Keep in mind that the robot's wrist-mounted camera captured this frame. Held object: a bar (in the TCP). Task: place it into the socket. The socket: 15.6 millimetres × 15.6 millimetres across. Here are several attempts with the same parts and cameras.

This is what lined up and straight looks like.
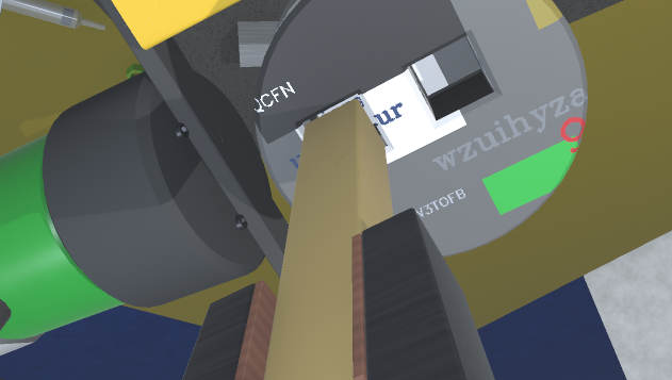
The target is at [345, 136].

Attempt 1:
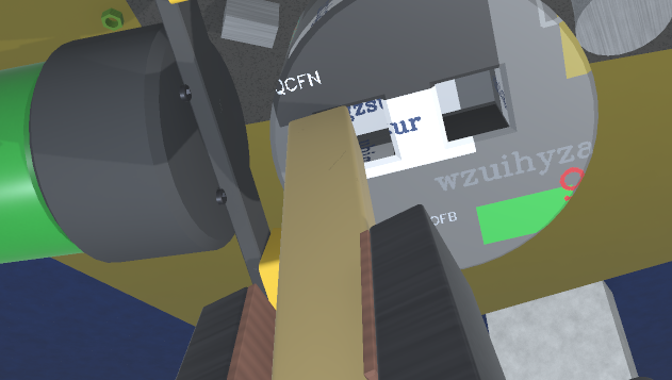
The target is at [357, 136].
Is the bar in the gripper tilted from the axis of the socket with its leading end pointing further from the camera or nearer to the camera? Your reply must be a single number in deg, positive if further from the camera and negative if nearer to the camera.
1
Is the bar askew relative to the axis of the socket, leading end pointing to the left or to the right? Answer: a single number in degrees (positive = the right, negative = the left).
-3
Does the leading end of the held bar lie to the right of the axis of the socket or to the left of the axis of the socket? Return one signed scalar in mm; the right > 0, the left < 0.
-7.8

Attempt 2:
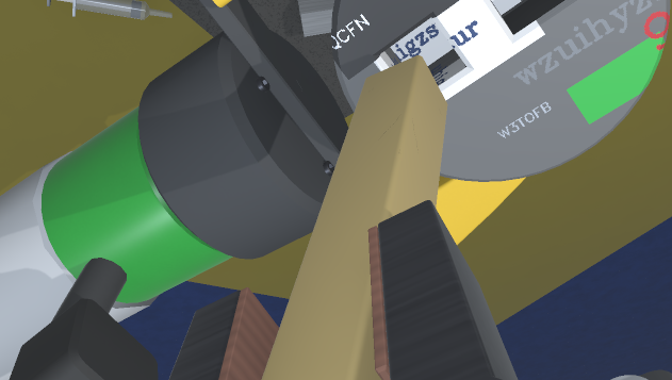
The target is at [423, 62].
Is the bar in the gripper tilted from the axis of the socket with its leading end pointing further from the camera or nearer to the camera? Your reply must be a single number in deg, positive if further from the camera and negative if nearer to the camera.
-5
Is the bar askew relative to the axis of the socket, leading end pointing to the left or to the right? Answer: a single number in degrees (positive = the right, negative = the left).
9
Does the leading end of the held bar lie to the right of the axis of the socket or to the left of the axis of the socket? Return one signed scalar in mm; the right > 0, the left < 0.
-5.0

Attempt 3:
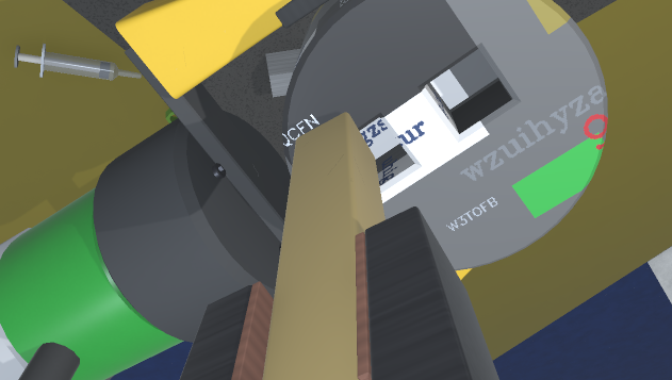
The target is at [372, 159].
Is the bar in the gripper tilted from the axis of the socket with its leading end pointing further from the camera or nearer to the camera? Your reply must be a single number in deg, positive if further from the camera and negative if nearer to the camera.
2
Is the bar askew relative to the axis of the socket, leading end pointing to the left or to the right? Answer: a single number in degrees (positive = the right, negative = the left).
-2
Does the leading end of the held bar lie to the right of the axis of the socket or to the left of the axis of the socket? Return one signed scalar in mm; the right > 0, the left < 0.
-9.2

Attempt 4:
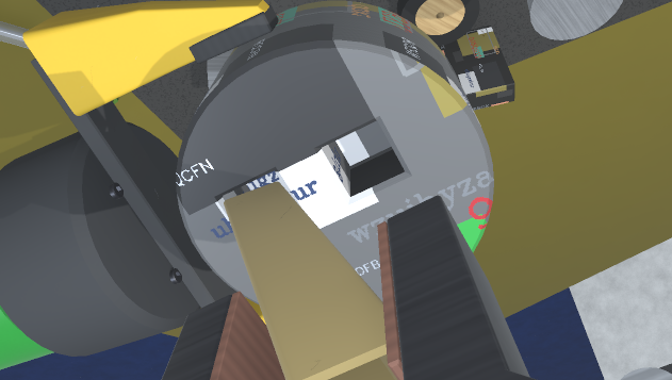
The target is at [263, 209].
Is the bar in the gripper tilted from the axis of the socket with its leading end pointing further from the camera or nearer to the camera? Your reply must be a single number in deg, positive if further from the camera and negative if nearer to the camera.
19
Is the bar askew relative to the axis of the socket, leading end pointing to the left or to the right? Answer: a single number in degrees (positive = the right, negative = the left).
-10
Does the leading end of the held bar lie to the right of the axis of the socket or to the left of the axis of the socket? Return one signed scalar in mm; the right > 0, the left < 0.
0.0

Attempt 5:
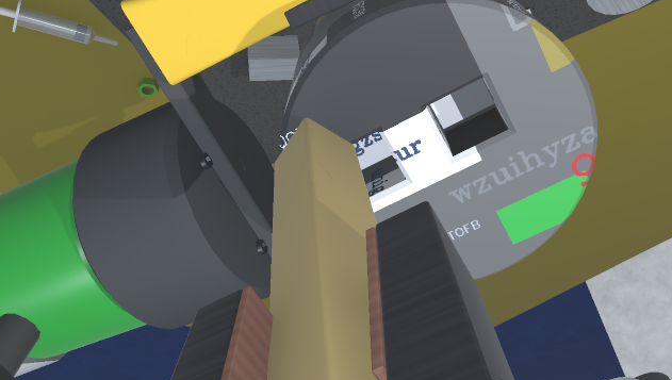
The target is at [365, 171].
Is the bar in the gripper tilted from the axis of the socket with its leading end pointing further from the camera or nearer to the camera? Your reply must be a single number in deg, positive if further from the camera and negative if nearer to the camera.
4
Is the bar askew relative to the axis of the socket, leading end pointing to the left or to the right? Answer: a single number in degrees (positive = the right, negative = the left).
-5
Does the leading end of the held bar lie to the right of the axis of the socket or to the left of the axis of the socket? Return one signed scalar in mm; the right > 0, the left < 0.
-13.0

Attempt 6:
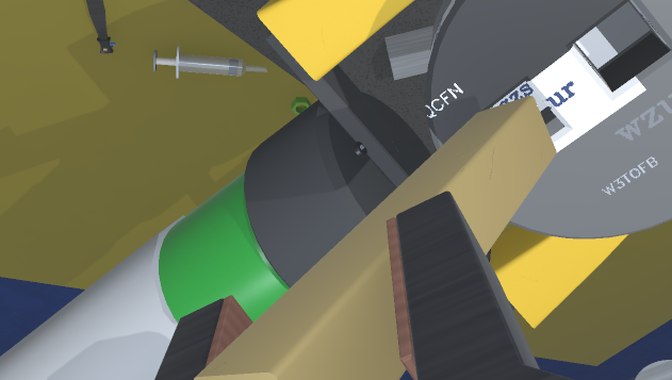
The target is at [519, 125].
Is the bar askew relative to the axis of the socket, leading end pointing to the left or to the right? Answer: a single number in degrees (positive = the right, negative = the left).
21
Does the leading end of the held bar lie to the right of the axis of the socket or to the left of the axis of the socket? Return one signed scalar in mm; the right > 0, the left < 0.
-1.5

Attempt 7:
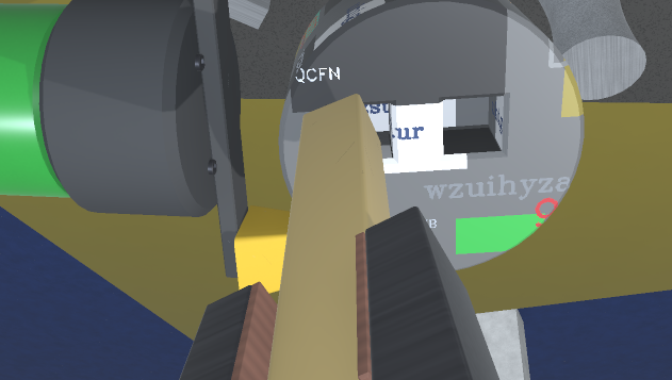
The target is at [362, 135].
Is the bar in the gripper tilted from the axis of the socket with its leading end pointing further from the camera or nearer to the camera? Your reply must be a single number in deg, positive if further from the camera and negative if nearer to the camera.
-1
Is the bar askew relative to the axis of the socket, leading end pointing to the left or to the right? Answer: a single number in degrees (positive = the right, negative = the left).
0
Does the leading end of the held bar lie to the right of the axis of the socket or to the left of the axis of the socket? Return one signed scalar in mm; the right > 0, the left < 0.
-5.2
